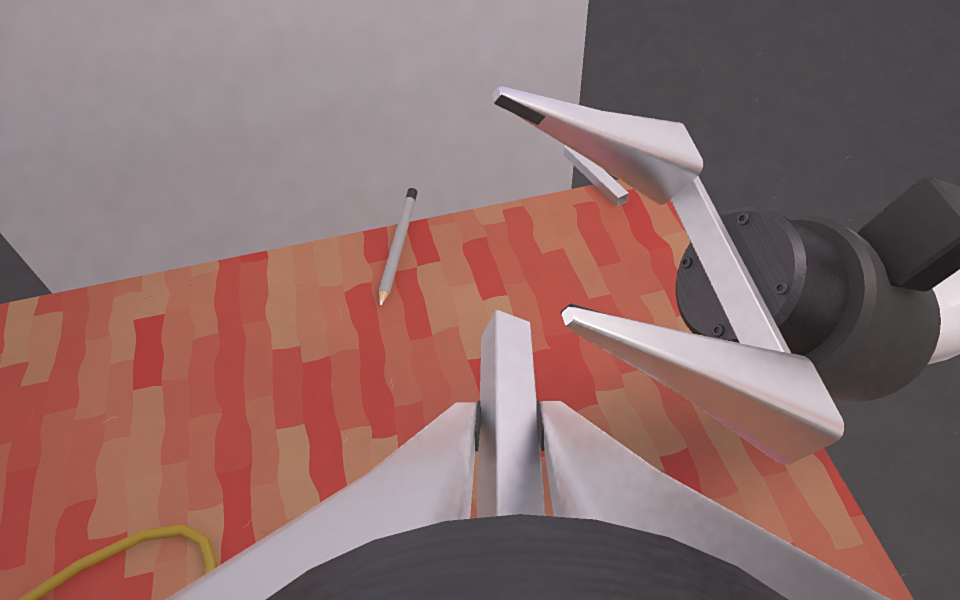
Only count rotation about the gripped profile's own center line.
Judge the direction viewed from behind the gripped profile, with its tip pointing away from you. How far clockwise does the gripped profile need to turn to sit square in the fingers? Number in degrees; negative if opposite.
-25
